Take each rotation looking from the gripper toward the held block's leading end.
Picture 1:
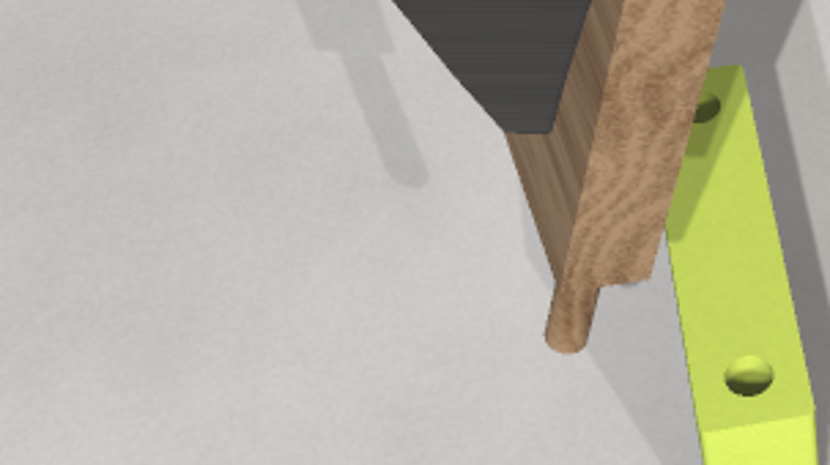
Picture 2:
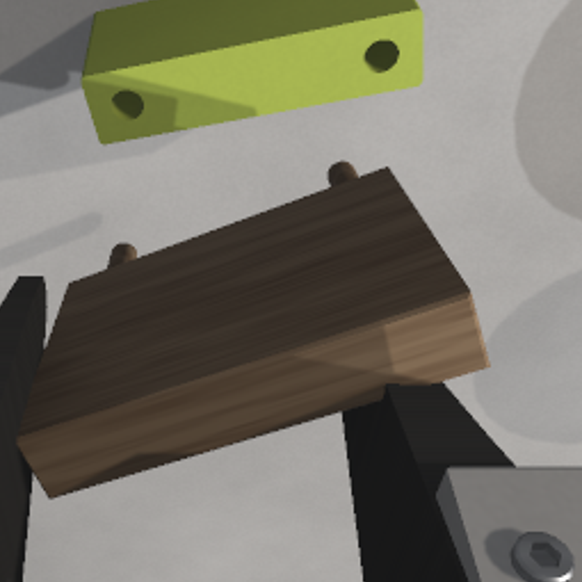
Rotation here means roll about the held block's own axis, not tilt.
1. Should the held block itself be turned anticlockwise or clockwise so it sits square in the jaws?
Clockwise
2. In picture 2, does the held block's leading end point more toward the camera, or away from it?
Away
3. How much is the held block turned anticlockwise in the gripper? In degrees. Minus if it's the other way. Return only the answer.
22
